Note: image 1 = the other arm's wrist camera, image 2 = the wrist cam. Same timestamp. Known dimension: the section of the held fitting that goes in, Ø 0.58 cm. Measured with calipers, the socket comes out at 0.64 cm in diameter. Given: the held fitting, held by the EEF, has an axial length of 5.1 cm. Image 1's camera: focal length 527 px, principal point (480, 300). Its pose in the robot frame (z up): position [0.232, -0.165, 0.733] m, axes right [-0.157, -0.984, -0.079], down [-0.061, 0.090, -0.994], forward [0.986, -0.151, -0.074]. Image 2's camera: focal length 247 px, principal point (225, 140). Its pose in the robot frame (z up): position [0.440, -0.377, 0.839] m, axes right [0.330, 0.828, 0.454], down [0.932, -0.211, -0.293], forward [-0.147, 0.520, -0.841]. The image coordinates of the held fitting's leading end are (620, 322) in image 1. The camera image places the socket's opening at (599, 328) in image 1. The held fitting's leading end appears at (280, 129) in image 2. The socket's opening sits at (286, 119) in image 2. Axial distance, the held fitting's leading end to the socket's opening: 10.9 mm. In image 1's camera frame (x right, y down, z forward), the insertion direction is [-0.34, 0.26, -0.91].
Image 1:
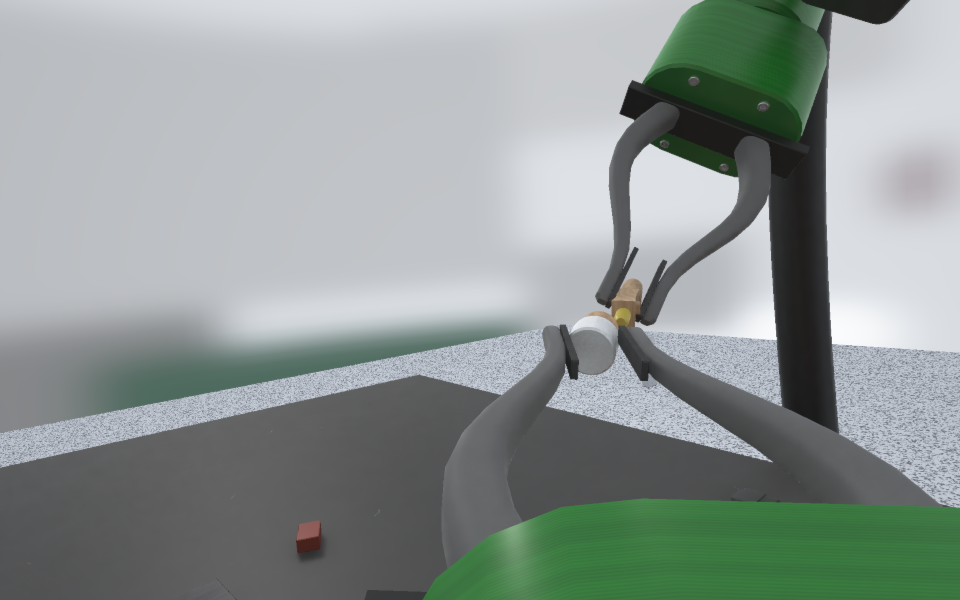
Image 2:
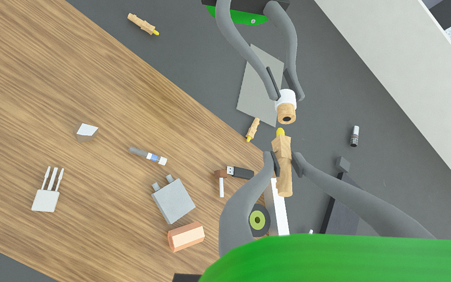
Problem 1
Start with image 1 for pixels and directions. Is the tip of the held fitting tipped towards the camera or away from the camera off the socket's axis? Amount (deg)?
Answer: Away, 1°
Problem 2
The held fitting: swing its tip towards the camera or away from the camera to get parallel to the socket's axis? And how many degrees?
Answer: Towards, 1°
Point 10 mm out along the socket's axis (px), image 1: (602, 320)
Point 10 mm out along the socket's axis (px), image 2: (287, 129)
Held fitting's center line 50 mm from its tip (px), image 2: (285, 193)
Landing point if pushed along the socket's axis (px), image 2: (279, 117)
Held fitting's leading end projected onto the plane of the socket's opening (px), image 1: (617, 331)
